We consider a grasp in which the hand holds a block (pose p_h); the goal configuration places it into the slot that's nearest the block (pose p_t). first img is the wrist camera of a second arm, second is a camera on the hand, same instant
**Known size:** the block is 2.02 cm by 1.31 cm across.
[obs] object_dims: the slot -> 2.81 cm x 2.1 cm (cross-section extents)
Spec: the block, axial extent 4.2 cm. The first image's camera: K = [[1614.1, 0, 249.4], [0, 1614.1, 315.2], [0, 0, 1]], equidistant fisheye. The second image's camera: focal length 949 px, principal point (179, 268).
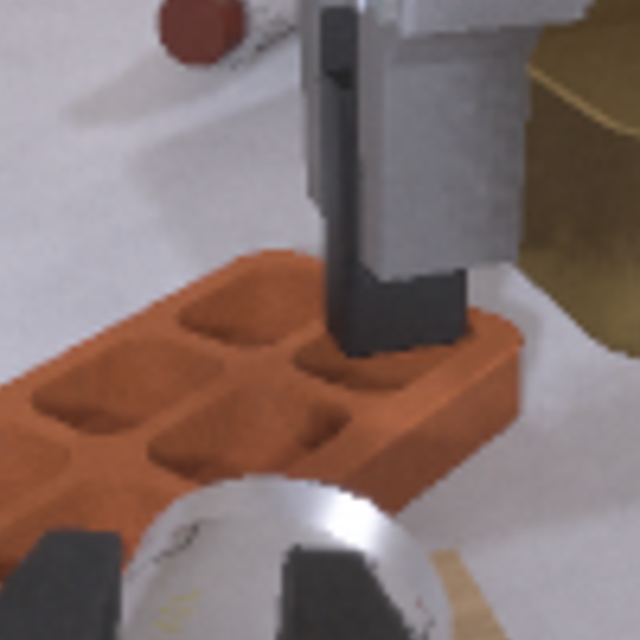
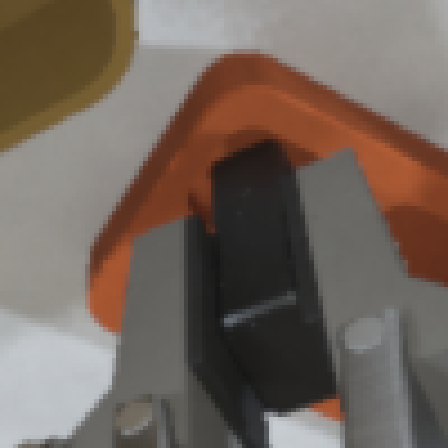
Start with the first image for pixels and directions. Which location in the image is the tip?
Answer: (394, 335)
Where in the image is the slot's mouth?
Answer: (385, 345)
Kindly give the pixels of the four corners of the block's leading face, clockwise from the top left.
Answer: (326, 329), (437, 312), (464, 342), (349, 360)
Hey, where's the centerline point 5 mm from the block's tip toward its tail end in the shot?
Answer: (394, 306)
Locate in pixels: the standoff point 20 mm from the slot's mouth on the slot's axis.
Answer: (381, 227)
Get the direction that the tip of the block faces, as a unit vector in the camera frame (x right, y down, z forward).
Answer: [0.04, 0.91, 0.42]
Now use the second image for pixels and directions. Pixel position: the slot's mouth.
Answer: (275, 198)
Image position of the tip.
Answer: (264, 194)
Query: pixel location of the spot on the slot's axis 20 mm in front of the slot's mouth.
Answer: (291, 268)
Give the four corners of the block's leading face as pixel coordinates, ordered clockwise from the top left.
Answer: (210, 165), (273, 137), (316, 222), (255, 246)
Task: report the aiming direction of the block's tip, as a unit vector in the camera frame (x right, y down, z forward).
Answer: [0.00, -0.60, 0.80]
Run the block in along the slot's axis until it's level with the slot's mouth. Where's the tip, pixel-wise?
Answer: (264, 192)
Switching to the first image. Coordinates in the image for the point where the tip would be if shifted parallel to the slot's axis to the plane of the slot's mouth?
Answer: (394, 339)
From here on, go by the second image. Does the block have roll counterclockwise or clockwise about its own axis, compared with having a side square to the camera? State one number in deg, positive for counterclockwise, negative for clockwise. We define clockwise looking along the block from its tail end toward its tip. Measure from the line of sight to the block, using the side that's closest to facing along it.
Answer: +17
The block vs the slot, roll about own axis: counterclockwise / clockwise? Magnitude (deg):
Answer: clockwise, 33°
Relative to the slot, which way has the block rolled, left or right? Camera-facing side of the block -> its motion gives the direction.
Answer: right
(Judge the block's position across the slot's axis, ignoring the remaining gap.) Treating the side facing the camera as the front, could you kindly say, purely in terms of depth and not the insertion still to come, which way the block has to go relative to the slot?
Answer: Toward the back
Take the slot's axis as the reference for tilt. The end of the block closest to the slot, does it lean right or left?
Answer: It leans right.
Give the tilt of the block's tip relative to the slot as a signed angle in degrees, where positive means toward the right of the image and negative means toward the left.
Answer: +2°
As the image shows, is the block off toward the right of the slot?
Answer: No
